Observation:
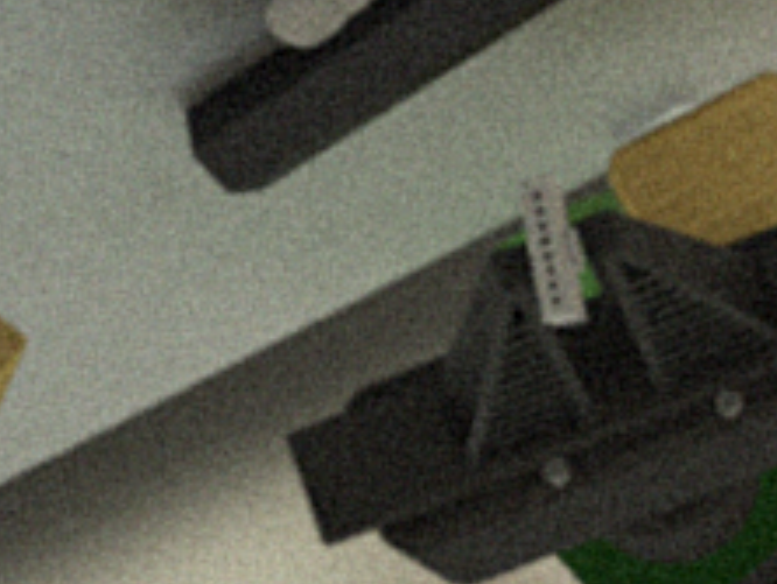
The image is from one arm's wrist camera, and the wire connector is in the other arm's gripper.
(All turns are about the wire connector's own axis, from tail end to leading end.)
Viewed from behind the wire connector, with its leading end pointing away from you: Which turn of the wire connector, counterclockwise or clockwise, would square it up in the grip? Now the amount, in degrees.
clockwise, 12°
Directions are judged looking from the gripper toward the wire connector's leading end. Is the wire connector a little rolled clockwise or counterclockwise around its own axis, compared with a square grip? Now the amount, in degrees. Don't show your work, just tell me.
counterclockwise, 12°
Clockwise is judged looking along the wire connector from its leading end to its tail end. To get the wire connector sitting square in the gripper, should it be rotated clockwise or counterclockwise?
counterclockwise
